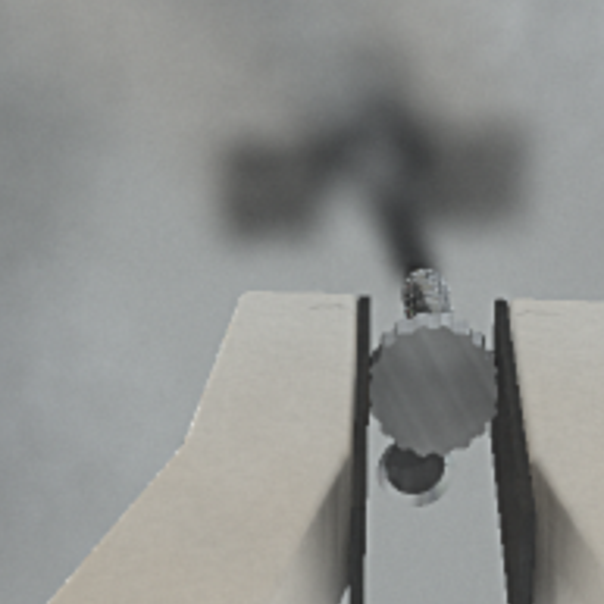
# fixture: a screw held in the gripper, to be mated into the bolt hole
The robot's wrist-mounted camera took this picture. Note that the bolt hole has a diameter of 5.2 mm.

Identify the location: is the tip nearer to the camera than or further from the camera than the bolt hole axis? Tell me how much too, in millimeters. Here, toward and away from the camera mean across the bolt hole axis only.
16 mm nearer
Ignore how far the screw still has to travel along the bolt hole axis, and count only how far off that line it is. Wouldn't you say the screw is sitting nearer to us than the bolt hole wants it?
Yes
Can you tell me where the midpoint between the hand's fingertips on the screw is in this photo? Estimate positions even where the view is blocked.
(430, 362)
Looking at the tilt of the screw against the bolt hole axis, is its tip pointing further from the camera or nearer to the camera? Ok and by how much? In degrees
9.7° further
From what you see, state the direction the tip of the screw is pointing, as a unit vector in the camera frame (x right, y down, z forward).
[0.01, -0.06, 1.00]
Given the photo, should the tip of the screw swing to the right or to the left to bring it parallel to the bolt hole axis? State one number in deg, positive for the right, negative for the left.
-4.0
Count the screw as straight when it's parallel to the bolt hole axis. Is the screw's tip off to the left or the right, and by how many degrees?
The right, 4.0°
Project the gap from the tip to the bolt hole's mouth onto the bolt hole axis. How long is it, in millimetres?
0 mm
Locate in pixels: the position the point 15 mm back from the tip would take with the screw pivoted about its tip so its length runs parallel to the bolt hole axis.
(451, 369)
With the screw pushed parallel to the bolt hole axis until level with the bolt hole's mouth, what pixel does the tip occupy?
(424, 288)
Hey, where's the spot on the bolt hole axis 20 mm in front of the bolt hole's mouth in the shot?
(449, 596)
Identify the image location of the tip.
(425, 291)
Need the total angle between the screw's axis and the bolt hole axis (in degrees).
10.5
